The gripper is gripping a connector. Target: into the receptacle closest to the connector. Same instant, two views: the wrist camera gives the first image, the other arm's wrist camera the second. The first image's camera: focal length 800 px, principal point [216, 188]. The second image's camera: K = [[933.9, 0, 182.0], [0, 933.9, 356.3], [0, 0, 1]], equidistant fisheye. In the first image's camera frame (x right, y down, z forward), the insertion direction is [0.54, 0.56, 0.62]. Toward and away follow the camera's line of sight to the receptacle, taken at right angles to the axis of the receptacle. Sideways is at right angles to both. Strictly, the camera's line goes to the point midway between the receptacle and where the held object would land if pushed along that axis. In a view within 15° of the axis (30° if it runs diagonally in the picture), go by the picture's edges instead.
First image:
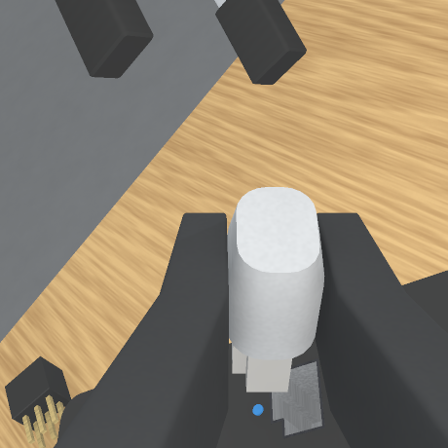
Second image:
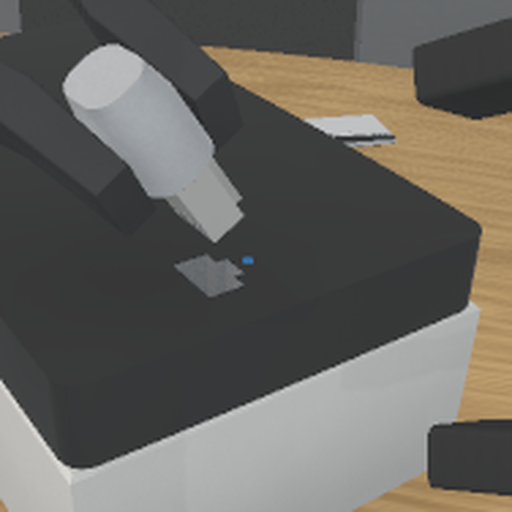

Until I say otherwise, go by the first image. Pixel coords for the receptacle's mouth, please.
[301, 397]
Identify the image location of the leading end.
[265, 360]
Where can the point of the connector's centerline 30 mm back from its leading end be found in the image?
[275, 248]
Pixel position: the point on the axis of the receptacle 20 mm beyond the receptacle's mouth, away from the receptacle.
[240, 347]
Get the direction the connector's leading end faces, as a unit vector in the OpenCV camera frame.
[0.00, 0.67, 0.74]
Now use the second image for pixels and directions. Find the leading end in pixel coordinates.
[210, 215]
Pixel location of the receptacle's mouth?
[208, 275]
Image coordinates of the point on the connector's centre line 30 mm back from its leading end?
[118, 96]
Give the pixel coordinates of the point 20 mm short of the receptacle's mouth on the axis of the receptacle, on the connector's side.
[208, 173]
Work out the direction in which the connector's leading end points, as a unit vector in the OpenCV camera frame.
[0.47, 0.49, 0.74]
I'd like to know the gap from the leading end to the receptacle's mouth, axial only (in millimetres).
13 mm
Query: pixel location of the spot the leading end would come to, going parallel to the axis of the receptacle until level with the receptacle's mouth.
[210, 278]
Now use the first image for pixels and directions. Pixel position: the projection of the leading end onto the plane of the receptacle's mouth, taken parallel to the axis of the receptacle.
[301, 391]
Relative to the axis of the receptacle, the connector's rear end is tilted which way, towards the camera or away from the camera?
Towards
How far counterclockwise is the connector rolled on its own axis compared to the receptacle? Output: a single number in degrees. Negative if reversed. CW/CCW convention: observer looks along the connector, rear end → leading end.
0
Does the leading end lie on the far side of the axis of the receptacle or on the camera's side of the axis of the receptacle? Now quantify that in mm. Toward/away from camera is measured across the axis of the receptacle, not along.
Far side, 1 mm
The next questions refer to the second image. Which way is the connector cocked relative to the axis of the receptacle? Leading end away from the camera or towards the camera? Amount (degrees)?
Away, 19°
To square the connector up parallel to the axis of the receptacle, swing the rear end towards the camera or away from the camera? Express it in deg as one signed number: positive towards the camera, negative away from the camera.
-19
